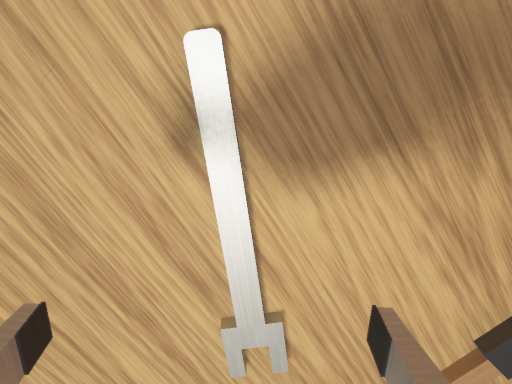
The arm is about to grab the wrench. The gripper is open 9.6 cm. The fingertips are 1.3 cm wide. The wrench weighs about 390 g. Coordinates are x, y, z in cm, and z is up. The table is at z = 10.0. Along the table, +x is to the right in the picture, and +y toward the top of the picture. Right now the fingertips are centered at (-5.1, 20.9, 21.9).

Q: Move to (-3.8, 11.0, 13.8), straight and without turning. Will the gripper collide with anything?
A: No.

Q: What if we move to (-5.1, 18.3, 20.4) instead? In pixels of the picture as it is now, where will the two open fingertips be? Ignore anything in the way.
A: (84, 351) and (349, 353)

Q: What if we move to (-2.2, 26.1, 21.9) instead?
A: (125, 149) and (501, 156)

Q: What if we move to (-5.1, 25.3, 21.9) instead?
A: (16, 181) and (386, 188)

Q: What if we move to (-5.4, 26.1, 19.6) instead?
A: (44, 130) and (356, 137)

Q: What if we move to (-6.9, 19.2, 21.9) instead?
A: (2, 363) and (307, 365)
